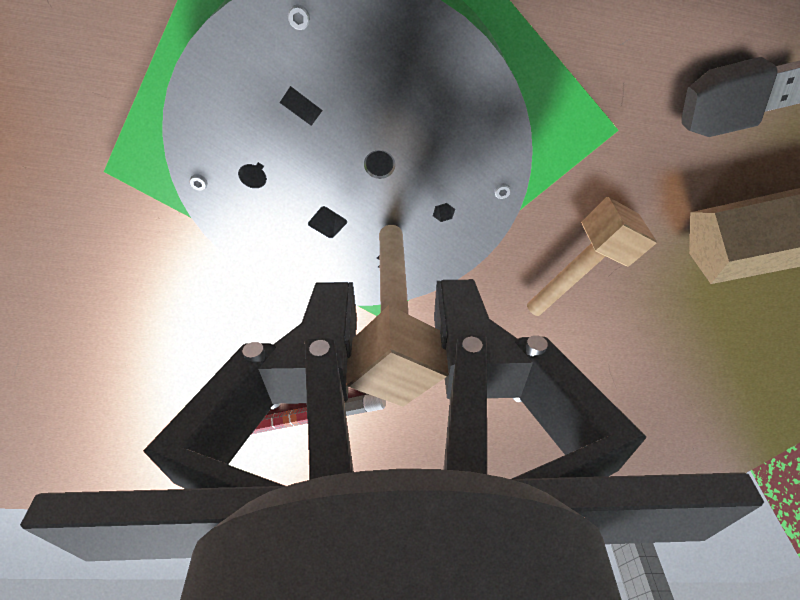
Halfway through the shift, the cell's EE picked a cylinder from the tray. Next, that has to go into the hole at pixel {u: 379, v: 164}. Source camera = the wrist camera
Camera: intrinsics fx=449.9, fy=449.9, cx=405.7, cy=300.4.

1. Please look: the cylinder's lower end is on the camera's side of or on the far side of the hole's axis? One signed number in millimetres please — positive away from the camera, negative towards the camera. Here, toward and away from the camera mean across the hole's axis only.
23.7
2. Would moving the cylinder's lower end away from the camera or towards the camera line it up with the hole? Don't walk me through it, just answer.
towards
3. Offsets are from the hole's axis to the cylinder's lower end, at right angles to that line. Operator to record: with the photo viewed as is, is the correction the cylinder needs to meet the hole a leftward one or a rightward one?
Leftward
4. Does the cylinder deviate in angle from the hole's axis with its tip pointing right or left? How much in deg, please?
left, 1°
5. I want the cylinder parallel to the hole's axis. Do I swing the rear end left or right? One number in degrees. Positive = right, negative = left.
-1
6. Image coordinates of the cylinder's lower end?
(390, 234)
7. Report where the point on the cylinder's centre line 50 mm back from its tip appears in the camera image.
(396, 359)
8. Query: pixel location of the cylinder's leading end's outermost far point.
(390, 243)
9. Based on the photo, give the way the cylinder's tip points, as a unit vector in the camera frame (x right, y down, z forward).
[-0.05, -0.73, 0.68]
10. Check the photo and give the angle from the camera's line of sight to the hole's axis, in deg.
30°
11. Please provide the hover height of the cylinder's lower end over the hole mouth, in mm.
2.1 mm
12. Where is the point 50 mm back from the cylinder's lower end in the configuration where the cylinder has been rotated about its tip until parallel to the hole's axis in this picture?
(392, 359)
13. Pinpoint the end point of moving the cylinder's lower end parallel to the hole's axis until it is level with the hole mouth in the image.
(390, 230)
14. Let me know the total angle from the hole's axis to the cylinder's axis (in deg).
1°
